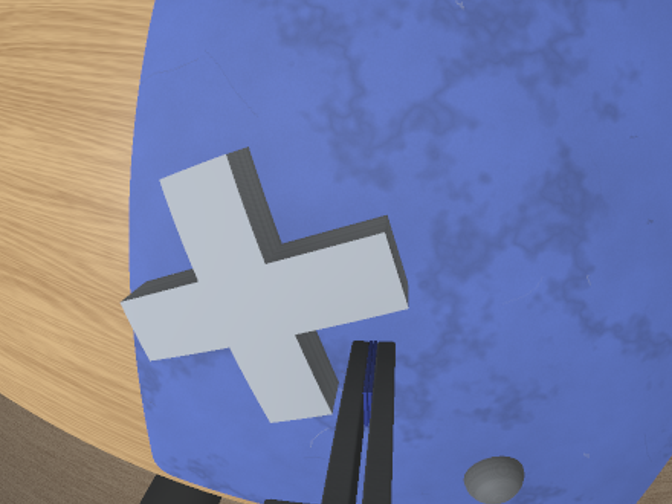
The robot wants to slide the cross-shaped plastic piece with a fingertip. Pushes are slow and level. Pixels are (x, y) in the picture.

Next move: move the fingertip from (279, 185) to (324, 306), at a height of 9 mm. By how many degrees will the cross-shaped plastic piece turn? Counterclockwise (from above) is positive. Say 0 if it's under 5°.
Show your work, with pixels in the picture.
In the picture, it goes mostly down.
The center of mass is at (254, 295).
The push's line passes right of the center of mass.
Pushing down, right of the center of mass, turns it clockwise.
Answer: -28
